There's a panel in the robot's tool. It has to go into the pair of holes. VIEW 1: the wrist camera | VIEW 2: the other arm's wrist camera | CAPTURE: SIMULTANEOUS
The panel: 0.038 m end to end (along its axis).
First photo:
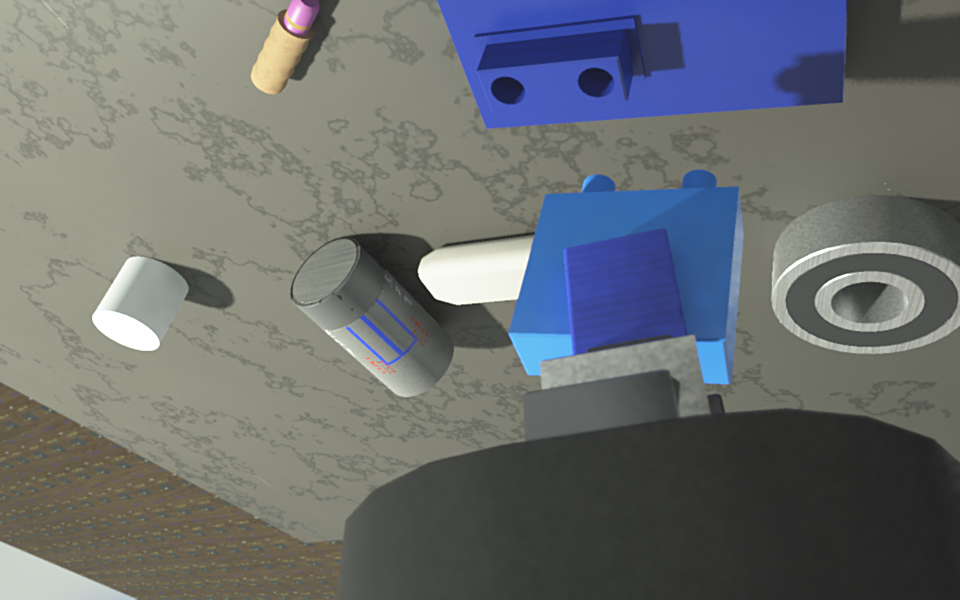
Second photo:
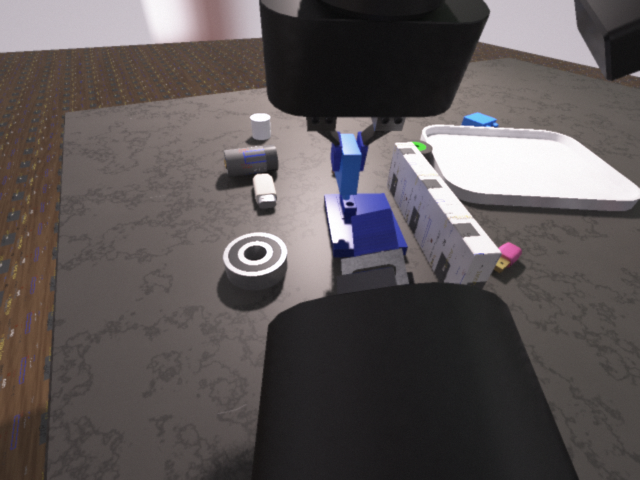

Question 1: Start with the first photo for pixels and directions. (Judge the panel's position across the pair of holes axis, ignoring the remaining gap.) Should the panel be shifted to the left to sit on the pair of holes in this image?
Yes
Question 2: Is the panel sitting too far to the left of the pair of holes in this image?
No
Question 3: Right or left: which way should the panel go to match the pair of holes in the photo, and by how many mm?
Left, 21.5 mm
